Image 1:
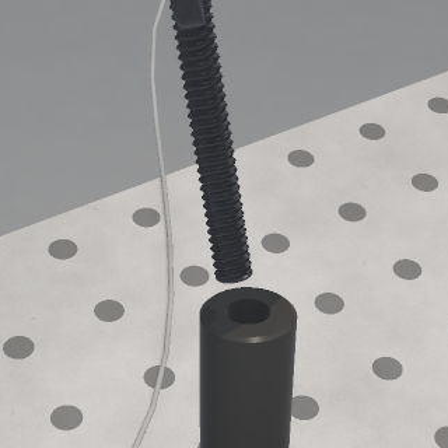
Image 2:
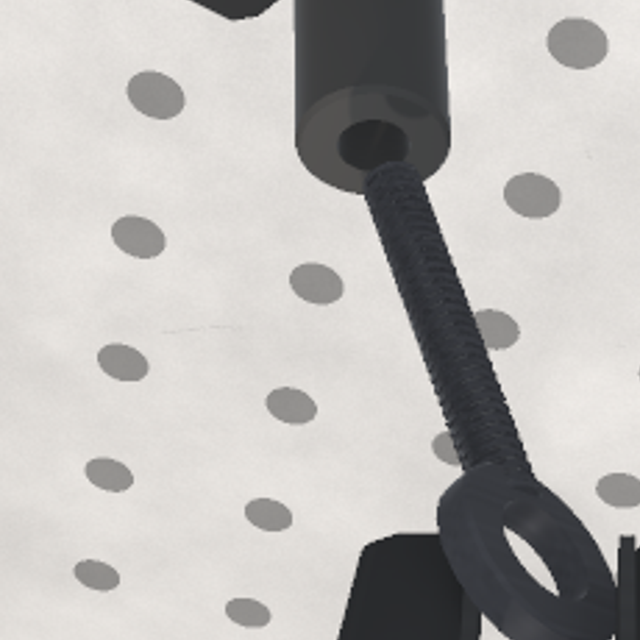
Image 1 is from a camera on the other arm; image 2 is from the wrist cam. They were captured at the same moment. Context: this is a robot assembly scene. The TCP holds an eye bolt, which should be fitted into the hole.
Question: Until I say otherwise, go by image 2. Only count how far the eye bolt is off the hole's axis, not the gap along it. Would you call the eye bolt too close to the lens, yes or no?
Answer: Yes

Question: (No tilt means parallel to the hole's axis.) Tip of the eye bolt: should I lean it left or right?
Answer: Right.

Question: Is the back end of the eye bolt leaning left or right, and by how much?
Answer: Right, 14°

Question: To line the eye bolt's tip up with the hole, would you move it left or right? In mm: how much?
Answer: 1 mm left

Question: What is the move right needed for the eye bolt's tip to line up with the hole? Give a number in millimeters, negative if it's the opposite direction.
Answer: -1
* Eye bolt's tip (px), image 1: [234, 276]
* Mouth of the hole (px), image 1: [248, 311]
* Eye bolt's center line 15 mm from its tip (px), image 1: [210, 129]
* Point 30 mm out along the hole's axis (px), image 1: [256, 20]
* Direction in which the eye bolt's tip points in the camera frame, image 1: [0.16, 0.83, 0.53]
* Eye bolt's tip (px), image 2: [390, 180]
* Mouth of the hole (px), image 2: [373, 145]
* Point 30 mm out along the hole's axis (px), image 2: [384, 519]
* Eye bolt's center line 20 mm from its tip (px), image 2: [478, 418]
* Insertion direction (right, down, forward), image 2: [-0.06, -0.84, 0.53]
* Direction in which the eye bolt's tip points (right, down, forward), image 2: [-0.30, -0.81, 0.51]
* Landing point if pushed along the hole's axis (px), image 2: [388, 133]
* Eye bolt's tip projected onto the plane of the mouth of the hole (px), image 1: [233, 311]
